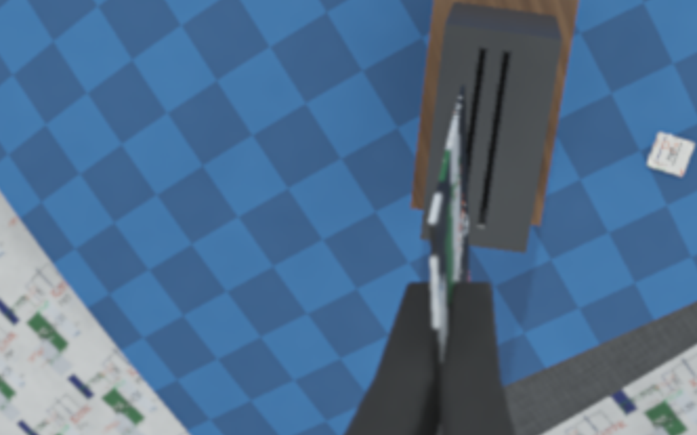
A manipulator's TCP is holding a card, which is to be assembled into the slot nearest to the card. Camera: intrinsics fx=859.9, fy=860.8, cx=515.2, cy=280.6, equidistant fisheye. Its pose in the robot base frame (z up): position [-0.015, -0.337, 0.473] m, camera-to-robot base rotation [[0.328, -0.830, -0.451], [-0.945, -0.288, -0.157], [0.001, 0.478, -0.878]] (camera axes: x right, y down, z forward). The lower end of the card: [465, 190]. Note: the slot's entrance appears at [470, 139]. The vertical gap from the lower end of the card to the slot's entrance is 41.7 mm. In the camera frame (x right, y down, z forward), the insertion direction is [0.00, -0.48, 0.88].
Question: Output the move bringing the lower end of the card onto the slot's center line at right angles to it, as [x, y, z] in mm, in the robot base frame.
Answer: [-1.3, 0.4, 0.0]

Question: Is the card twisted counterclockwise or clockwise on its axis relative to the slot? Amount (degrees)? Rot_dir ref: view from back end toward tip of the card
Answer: 8° counterclockwise

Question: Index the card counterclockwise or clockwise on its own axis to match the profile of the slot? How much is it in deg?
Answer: 8° clockwise

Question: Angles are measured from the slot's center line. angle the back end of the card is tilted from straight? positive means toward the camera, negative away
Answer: +2°

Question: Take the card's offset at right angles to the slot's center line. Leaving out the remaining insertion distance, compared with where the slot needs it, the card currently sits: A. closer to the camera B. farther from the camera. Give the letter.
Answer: A

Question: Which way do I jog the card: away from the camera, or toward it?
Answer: away
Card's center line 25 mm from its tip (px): [460, 229]
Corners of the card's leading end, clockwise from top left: [461, 90], [465, 90], [469, 282], [466, 282]
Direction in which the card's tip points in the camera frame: [0.00, -0.45, 0.89]
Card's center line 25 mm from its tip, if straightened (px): [459, 233]
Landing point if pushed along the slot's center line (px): [473, 136]
